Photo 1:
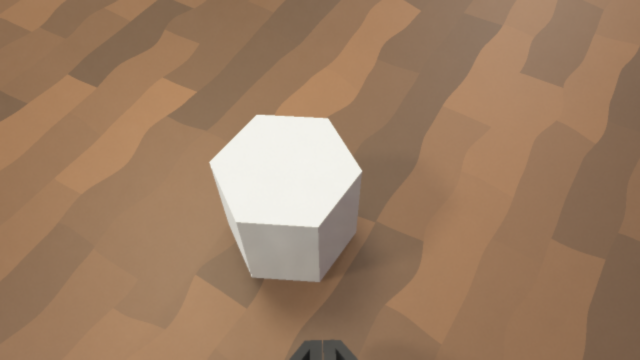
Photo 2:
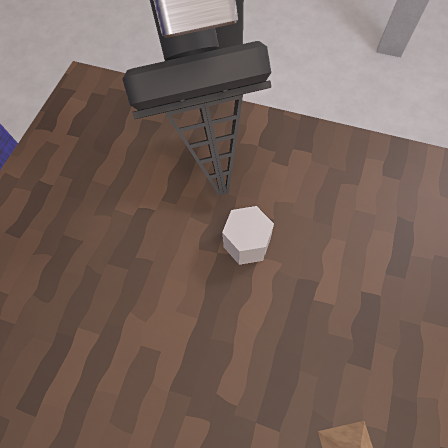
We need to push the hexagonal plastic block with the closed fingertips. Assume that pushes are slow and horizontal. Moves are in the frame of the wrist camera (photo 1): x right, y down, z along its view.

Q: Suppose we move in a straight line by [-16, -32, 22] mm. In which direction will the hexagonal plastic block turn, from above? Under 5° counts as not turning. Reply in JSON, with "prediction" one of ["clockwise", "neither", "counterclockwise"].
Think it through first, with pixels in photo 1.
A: The push goes from [322, 348] to [268, 216].
In photo 1, it goes mostly up.
The center of mass is at [288, 200].
The push's line passes left of the center of mass.
Pushing up, left of the center of mass, turns it clockwise.
Answer: {"prediction": "clockwise"}

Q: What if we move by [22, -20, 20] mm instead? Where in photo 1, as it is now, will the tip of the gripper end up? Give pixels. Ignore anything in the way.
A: [398, 258]

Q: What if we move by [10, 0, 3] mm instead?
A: [360, 344]
